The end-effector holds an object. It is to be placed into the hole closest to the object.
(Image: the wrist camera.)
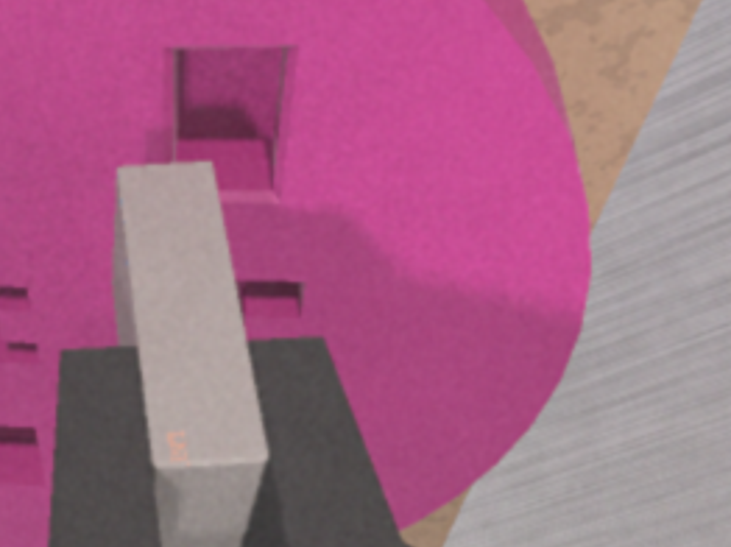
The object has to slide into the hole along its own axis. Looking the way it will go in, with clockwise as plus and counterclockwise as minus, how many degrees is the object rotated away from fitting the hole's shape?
+4°
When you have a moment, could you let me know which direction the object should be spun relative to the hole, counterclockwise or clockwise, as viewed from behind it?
Counterclockwise
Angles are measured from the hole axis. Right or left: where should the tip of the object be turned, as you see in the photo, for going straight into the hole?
right
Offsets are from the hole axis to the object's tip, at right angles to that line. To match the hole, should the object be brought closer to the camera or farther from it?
Closer
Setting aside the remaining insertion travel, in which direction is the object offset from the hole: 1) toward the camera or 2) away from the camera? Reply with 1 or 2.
2
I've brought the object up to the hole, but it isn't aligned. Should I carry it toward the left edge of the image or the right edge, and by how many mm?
The right edge, 6.6 mm
